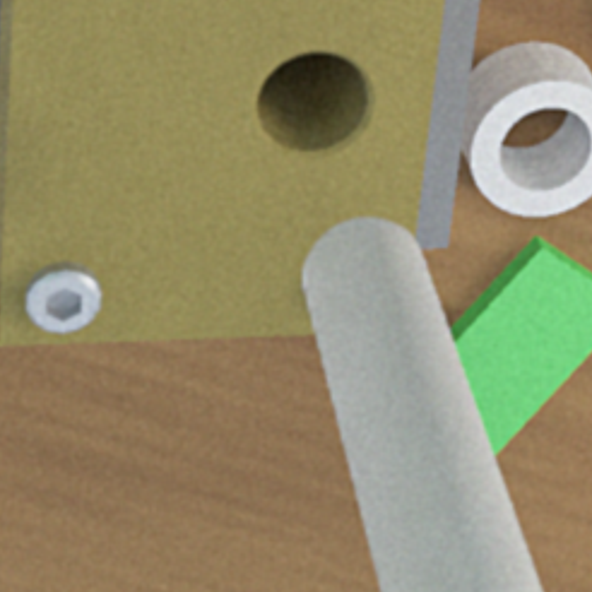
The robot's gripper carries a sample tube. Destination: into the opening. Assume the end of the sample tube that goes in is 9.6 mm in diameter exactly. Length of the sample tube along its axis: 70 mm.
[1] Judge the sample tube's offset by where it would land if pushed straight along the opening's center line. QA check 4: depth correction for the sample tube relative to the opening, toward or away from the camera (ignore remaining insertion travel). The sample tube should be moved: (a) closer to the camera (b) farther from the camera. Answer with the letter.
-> a

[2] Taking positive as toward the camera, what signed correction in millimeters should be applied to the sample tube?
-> +0.7 mm
